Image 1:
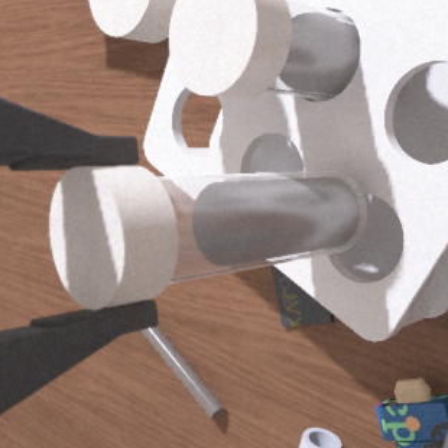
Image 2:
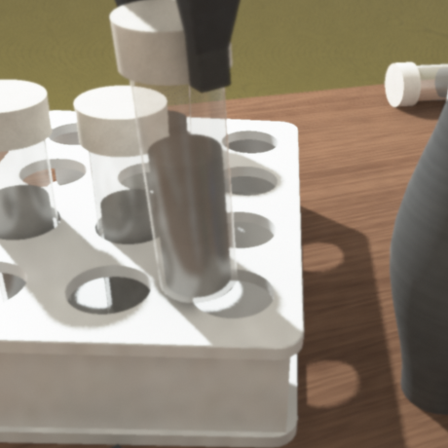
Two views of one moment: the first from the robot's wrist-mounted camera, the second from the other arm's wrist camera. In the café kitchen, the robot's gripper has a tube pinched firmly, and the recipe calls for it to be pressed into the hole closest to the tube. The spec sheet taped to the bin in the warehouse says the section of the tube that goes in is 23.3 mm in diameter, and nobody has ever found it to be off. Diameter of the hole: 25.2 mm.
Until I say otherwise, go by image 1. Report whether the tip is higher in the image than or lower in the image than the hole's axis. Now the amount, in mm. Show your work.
Tip at [334, 212], hole at [362, 238]
Gap along the axis ≈ 2.0 mm
Pushed straight in, it lands at [337, 211]
Its miss has a component of 30.5 px toward the top of the picture
Scale that way ≈ 3.53 px/mm
Offset = 30.5 / 3.53 = 8.6 mm
Answer: 8.6 mm higher

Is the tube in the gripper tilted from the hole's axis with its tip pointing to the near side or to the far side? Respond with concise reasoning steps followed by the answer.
If it were straight, the tube would be seen about 33° from end-on
It's seen about 37° from end-on
Its tail end leans 37 - 33 = 4° to the far side, so its tip points to the near side
Answer: near side

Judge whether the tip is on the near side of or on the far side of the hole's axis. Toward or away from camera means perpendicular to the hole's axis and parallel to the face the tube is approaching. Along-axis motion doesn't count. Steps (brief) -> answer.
Image 1: tip at [334, 212], hole at [362, 238]
Image 2: tip at [199, 281], hole at [233, 292]
Let g be the gap along the axis, d the offset away from image 1's camera, and s the offset downward in image 1
s ≈ -8.6 mm
In image 1 it looks 6.3 mm out along the axis: 0.51 g + 0.86 d + 0.04 s = 6.3
In image 2 it looks 3.5 mm out along the axis: 0.8 g - 0.35 d - 0.48 s = 3.5
Solving: g = 2.1 mm, d = 6.5 mm
Answer: far side
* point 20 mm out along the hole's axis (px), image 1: [321, 246]
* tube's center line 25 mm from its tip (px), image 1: [275, 218]
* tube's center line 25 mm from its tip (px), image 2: [191, 211]
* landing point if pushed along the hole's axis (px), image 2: [199, 286]
